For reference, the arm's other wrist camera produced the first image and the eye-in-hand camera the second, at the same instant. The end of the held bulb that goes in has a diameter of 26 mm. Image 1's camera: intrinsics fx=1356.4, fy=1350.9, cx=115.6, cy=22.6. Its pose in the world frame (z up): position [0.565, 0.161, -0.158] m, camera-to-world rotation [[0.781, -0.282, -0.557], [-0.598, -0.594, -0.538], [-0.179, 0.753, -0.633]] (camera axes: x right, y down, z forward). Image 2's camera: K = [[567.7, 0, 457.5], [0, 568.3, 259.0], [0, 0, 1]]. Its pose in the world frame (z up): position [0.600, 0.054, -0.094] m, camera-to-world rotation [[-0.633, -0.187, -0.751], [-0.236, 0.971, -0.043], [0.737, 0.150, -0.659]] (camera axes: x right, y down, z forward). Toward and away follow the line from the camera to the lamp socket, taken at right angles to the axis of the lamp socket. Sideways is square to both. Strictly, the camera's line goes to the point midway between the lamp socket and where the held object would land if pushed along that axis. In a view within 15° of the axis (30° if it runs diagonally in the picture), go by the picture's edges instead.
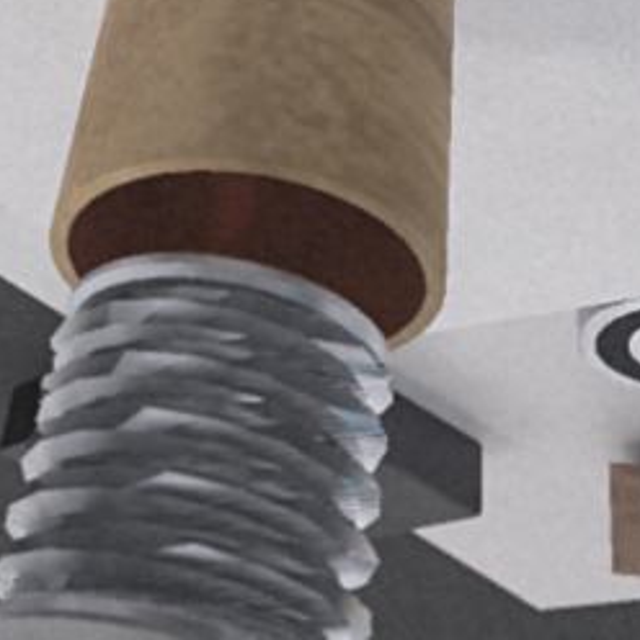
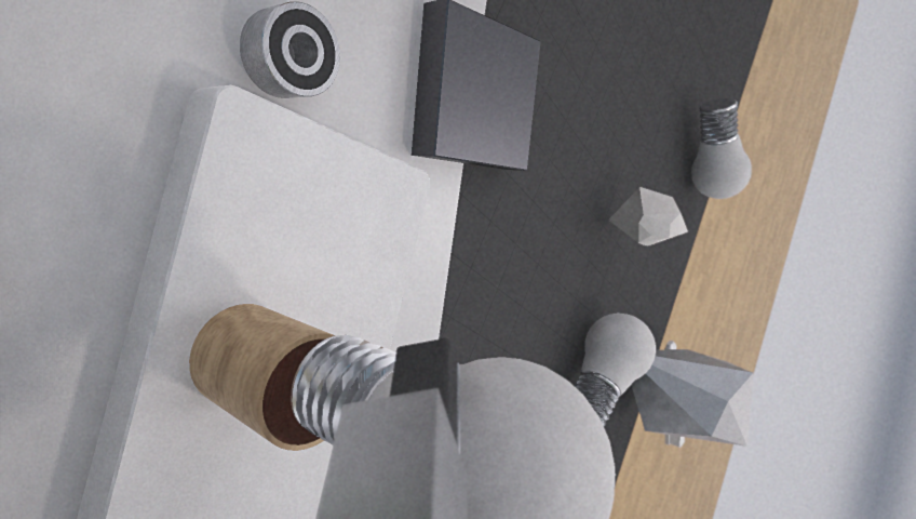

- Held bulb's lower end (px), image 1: [227, 333]
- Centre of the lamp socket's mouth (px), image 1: [242, 273]
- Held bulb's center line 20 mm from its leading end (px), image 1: [178, 598]
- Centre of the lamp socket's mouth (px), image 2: [312, 391]
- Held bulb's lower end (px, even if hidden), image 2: [332, 382]
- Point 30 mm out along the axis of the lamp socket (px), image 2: [391, 434]
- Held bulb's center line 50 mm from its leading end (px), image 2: [488, 461]
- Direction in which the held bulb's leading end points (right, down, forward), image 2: [-0.75, -0.17, 0.63]
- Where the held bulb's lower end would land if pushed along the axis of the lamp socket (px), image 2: [326, 379]
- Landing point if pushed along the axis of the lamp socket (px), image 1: [231, 302]
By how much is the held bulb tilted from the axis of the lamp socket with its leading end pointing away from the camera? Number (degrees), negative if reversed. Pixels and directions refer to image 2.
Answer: -2
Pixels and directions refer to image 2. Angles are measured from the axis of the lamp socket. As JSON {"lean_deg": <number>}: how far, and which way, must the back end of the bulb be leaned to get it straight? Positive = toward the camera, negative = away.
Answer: {"lean_deg": 2}
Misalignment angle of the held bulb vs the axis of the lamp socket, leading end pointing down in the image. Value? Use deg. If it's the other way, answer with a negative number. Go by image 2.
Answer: 0
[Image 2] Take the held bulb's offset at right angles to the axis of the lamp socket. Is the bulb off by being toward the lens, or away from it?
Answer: Away from the lens, 2 mm.
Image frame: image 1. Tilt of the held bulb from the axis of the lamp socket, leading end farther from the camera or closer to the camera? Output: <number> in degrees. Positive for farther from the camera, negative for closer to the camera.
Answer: 0
